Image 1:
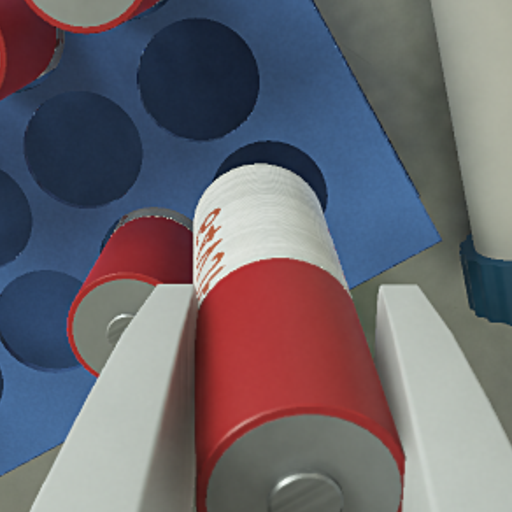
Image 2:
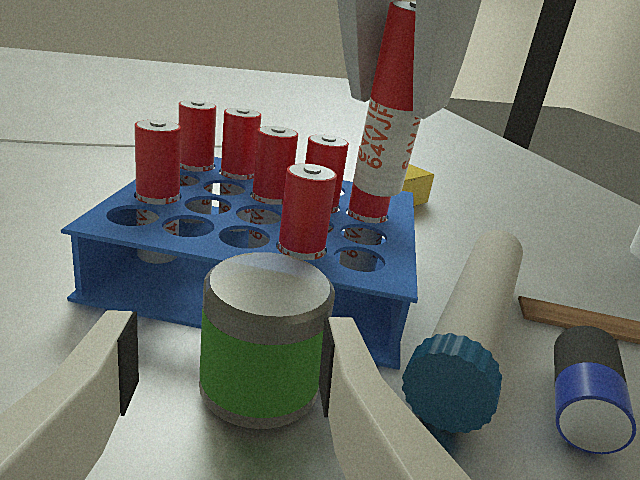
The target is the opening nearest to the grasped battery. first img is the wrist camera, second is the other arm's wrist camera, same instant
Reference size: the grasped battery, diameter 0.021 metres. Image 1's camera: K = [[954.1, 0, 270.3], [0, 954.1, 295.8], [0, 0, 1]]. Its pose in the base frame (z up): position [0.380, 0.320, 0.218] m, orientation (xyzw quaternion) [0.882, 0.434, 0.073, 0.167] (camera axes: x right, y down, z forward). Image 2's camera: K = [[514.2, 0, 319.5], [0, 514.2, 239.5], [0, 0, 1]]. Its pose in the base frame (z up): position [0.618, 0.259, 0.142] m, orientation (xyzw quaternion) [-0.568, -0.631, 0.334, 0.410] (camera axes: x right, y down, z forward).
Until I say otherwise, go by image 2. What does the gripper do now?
Tilt the grasped battery's tail end 7° further from the camera, pivoting on its leading end. Shift the grasped battery 1 mm to the left and 5 mm nearer to the camera. Then slide it straight in.
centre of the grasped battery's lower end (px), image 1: (258, 225)
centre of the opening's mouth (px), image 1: (269, 198)
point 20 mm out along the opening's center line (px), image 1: (267, 228)
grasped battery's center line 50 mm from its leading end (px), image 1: (286, 388)
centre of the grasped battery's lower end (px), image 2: (377, 184)
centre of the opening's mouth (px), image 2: (359, 258)
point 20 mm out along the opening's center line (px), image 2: (367, 217)
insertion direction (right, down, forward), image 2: [-0.14, 0.89, 0.44]
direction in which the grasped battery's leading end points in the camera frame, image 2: [-0.15, 0.82, 0.55]
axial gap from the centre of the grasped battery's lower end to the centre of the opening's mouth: 34 mm
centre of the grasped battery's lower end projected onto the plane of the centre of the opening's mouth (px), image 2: (363, 254)
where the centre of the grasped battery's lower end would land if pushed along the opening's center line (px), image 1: (263, 175)
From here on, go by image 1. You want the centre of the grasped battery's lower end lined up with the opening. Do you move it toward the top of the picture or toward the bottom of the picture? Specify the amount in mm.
down, 5 mm
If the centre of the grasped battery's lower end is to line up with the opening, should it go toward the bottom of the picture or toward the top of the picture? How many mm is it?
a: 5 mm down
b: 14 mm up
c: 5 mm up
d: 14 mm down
a
